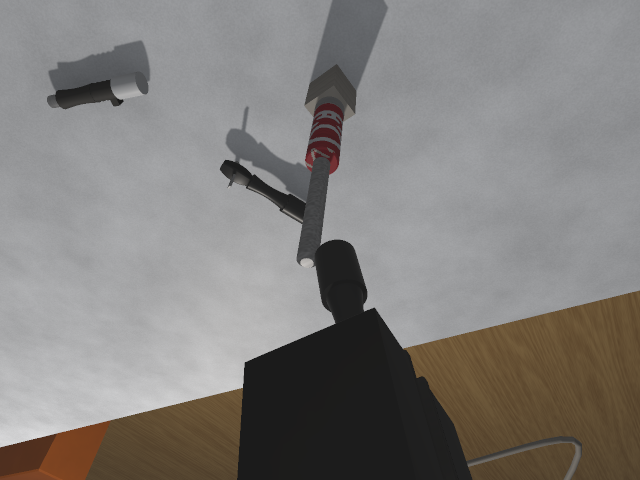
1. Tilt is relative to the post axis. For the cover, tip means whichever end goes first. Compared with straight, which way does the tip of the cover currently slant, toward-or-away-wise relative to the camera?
Away from the camera

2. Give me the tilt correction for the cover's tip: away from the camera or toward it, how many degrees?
Toward the camera, 8°

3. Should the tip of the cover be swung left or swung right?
It should be swung right.

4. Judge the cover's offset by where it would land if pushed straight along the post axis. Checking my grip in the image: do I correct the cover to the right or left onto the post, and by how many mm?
Left, 6.7 mm

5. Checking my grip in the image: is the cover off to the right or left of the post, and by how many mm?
Right, 6.7 mm

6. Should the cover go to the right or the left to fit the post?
It should go to the left.

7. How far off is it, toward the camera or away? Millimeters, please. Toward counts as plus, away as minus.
+4.9 mm

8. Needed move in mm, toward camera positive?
-4.9 mm

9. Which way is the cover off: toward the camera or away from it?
Toward the camera, 4.9 mm.
